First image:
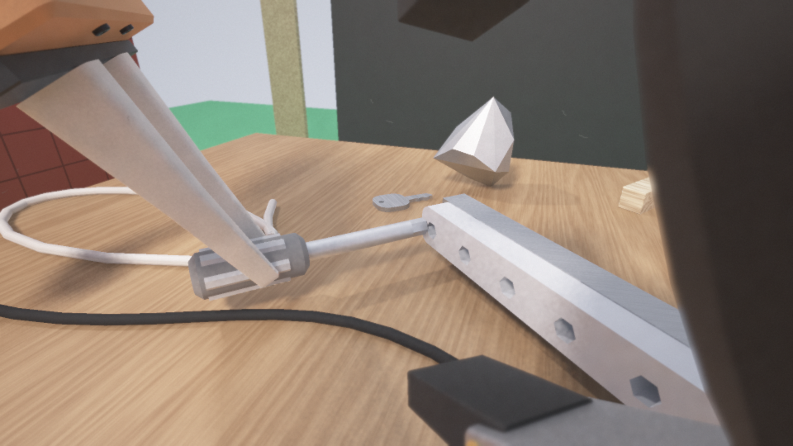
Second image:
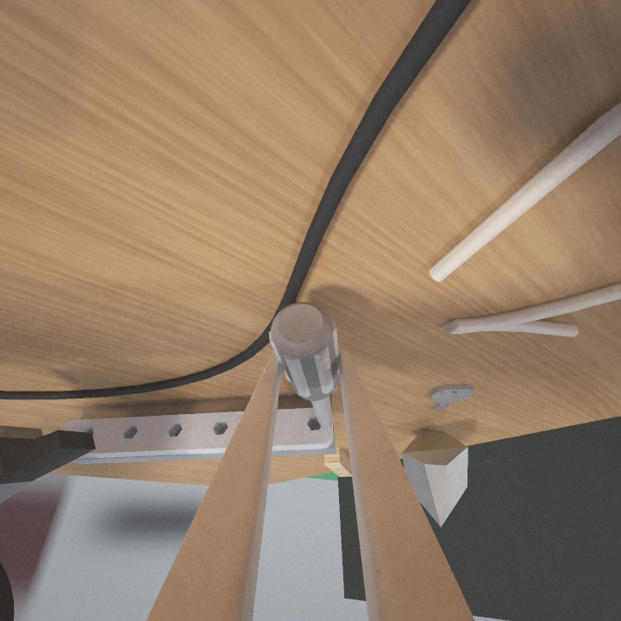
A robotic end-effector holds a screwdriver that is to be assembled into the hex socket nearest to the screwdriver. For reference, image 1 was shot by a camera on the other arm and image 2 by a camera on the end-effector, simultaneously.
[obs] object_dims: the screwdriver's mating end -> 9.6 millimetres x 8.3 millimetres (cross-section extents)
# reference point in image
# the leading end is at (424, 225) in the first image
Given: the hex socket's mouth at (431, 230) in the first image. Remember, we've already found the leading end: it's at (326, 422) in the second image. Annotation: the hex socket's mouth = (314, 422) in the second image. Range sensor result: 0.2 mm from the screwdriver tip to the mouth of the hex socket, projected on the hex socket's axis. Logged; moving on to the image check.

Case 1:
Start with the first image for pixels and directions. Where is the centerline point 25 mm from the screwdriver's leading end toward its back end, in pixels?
(384, 234)

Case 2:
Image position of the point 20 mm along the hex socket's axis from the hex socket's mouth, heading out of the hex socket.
(399, 238)

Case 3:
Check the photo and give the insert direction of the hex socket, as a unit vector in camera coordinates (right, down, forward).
[0.89, -0.19, 0.42]

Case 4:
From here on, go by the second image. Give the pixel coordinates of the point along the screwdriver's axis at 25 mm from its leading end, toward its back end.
(323, 409)

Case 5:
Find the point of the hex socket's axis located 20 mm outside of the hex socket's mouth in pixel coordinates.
(311, 413)

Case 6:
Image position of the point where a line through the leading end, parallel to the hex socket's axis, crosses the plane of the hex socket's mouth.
(326, 422)

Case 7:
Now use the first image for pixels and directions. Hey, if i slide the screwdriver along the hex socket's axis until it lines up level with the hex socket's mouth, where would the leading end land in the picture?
(424, 225)

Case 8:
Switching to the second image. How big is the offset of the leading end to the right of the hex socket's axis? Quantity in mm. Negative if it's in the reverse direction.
+7

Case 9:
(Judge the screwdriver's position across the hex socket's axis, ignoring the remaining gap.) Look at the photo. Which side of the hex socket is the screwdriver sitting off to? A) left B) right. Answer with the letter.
B

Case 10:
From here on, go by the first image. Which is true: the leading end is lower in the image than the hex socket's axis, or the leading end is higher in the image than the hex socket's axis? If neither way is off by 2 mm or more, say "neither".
Higher
